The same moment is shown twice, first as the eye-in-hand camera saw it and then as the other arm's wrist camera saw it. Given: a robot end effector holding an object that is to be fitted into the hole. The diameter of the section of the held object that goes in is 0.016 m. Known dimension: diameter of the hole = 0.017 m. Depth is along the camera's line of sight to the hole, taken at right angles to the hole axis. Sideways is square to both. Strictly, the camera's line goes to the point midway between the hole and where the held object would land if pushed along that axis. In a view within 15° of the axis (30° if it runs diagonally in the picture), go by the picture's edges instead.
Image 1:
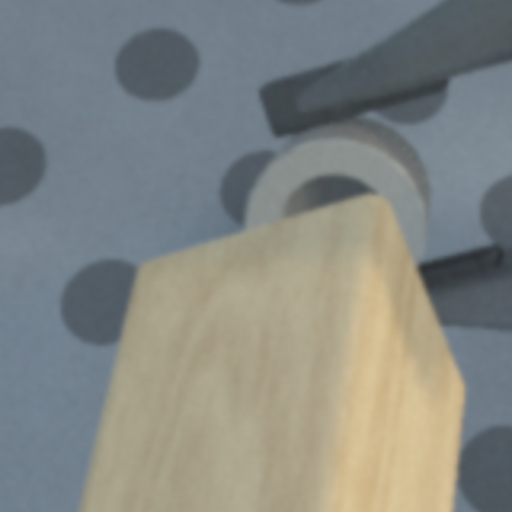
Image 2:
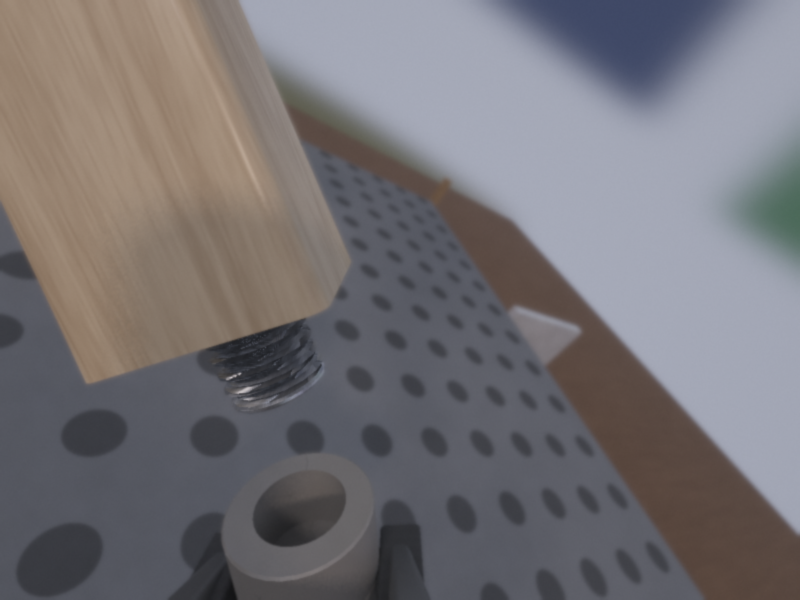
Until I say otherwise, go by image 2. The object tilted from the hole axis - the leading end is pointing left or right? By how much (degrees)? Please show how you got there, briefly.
Leading end at (281, 386)
50 mm back along its center line: (133, 53)
If it were straight, that would be at (217, 24)
The difference has a component of 97.2 px left
At about 9.06 px/mm, that's 97.2 / 9.06 = 10.7 mm
Its rear end leans asin(10.7 / 50) = 12° that way, so its leading end points right
So: Right, 12°
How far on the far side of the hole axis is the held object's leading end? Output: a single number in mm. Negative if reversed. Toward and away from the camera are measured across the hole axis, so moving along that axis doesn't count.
-0.2
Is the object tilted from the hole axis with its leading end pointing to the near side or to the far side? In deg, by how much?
Near side, 9°
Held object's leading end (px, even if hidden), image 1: (316, 274)
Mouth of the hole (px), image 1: (335, 229)
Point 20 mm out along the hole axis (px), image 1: (321, 265)
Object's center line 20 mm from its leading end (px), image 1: (300, 364)
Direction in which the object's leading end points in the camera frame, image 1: [-0.05, -0.46, 0.89]
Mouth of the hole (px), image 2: (300, 504)
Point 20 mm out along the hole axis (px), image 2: (284, 415)
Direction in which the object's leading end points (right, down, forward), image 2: [0.30, 0.91, 0.28]
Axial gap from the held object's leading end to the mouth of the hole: 25.8 mm
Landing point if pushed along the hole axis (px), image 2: (302, 504)
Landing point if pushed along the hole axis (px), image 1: (335, 227)
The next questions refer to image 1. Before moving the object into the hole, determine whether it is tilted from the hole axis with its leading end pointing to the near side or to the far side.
Near side
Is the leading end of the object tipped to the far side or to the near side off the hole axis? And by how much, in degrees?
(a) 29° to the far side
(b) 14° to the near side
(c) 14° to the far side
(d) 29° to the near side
b
